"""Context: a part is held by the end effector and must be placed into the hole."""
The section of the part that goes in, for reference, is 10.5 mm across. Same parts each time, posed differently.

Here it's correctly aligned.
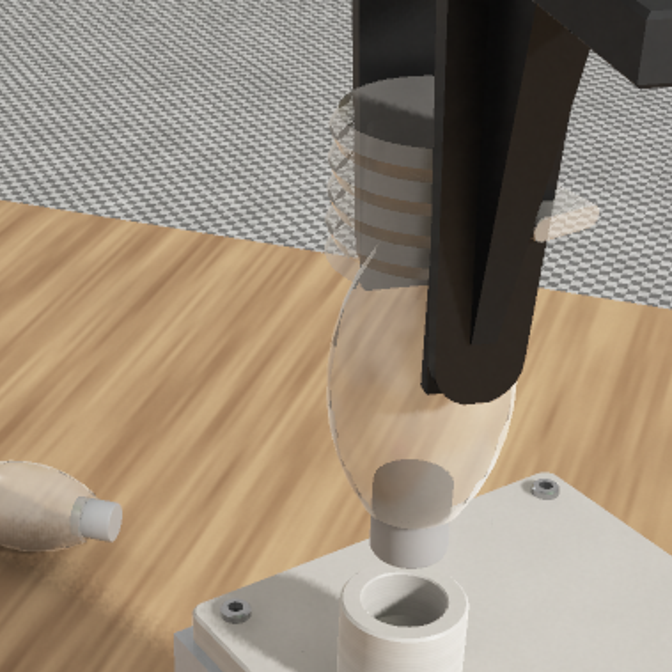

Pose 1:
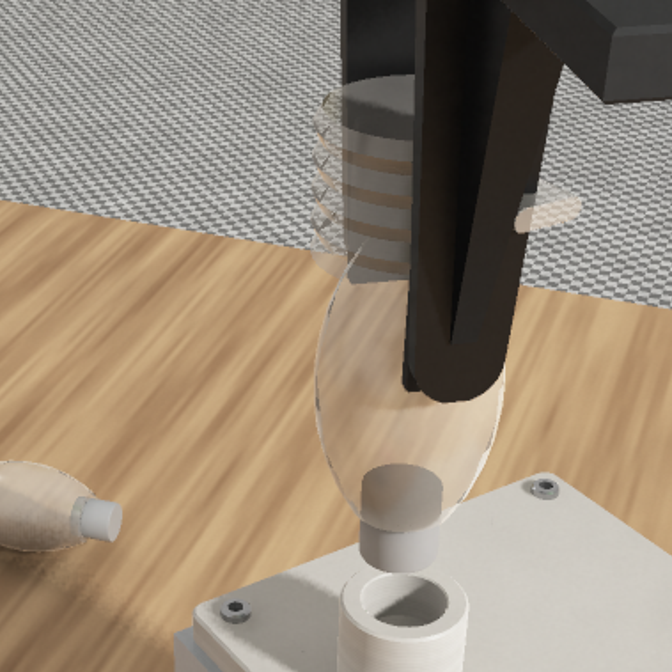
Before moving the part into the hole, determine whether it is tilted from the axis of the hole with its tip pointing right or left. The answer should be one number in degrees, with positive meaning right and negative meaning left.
0

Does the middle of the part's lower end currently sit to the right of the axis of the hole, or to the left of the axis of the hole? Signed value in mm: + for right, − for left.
-1.3

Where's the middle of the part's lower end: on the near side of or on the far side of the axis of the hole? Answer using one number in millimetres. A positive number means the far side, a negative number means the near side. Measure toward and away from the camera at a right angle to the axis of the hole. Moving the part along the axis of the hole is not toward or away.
-2.2
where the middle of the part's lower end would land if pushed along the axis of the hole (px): (394, 608)

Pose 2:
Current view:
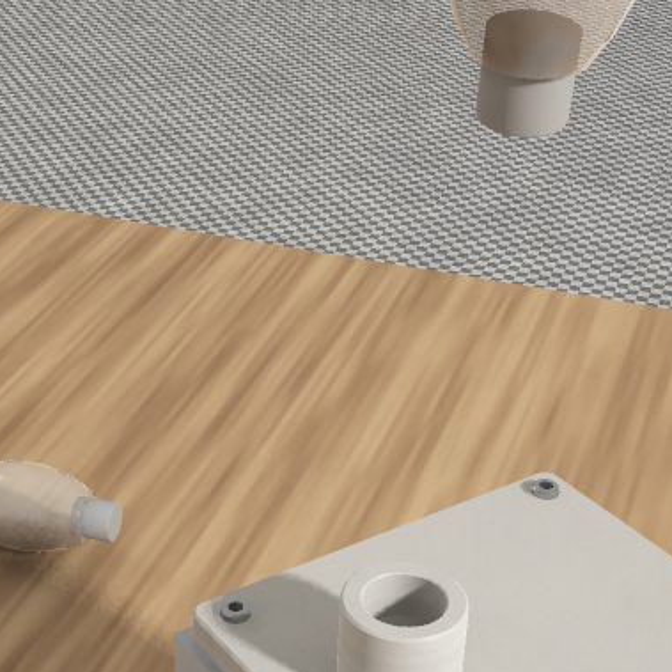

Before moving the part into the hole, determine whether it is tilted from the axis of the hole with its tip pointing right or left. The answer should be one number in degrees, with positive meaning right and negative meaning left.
-2

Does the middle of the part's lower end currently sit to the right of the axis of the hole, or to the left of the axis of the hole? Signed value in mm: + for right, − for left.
9.1

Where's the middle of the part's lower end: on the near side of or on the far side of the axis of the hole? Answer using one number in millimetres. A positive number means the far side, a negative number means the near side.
3.3
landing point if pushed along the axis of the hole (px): (471, 591)
